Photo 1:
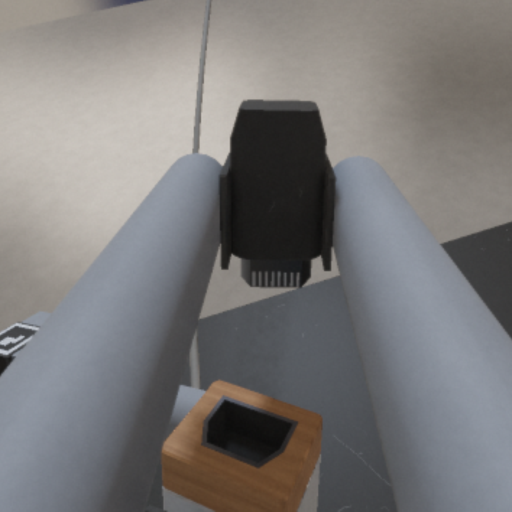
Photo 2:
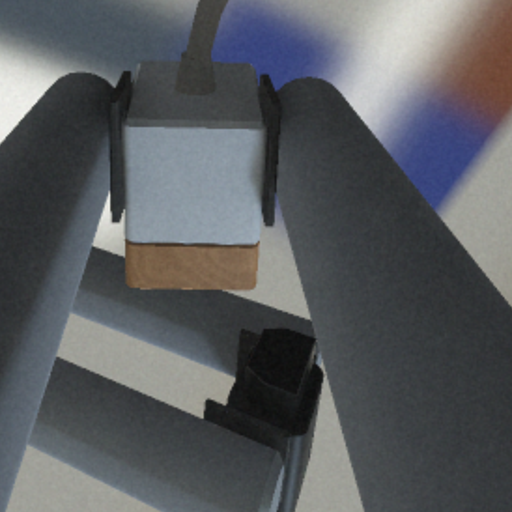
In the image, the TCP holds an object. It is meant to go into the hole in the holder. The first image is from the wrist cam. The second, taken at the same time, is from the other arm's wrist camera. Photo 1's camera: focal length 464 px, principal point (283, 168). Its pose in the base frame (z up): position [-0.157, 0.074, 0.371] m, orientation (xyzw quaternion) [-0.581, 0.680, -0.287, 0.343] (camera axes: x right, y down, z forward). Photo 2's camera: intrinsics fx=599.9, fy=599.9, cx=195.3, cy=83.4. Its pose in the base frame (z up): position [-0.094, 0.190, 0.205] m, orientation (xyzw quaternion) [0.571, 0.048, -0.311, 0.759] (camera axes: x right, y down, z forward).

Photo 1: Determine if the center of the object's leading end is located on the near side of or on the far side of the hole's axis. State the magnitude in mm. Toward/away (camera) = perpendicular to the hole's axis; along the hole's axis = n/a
far side, 18.0 mm
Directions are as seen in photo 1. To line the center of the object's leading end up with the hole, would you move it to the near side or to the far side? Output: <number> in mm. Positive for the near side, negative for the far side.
18.0
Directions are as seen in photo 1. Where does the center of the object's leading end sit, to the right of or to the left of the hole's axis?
right
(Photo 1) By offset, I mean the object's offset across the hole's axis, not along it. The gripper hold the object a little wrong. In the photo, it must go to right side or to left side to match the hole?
Left side
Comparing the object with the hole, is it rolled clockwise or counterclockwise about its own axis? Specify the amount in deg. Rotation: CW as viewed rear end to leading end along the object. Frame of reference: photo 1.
counterclockwise, 23 degrees
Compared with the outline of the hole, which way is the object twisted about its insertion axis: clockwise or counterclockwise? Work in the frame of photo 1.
It's twisted counterclockwise.
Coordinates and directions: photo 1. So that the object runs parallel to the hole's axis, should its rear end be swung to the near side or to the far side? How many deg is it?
far side, 1 degree
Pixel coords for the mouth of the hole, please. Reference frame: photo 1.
(245, 430)
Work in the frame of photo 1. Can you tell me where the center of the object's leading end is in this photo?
(275, 275)
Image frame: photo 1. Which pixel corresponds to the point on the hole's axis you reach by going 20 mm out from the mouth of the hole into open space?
(246, 348)
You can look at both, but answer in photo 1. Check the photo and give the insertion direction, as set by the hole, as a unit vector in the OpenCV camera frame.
[-0.03, 0.97, 0.26]
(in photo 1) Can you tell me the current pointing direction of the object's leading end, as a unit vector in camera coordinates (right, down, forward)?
[-0.02, 0.96, 0.28]
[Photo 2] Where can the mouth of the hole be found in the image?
(192, 240)
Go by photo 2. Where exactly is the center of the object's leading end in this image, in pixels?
(281, 355)
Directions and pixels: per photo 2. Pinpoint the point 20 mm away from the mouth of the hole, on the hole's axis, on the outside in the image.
(190, 321)
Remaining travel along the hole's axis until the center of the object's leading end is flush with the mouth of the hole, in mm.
26.5 mm
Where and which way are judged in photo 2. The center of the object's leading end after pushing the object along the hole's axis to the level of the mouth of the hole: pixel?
(291, 250)
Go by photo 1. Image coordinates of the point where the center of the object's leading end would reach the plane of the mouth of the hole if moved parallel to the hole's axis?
(272, 372)
